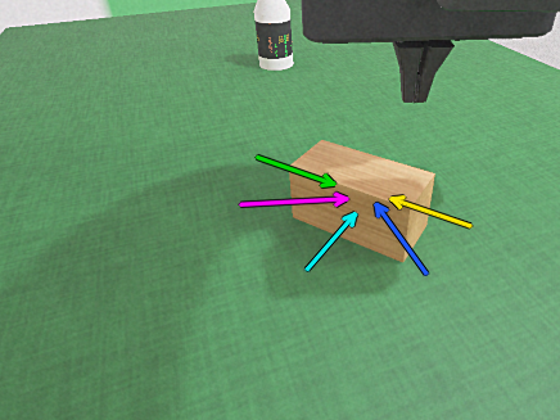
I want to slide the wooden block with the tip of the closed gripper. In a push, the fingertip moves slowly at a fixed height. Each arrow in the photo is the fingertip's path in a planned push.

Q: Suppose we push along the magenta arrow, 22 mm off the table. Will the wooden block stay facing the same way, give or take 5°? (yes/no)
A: no
